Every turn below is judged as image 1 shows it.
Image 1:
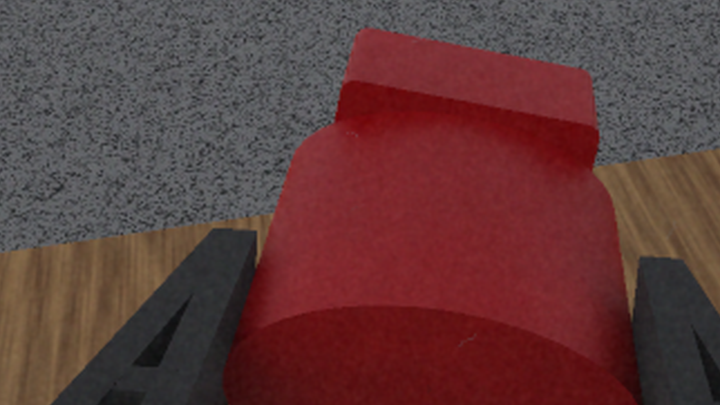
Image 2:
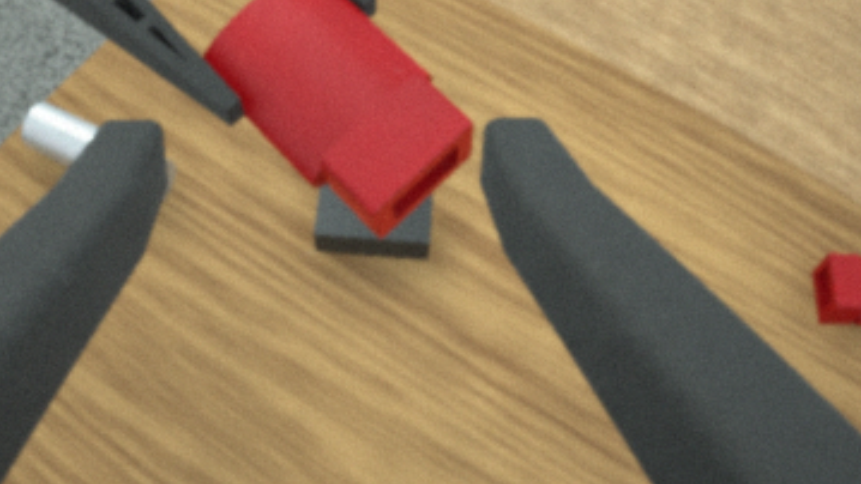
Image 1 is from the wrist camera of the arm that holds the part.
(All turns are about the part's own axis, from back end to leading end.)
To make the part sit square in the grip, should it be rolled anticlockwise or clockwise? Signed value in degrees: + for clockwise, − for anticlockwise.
-7
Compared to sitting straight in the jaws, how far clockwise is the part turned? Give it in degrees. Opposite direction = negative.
7
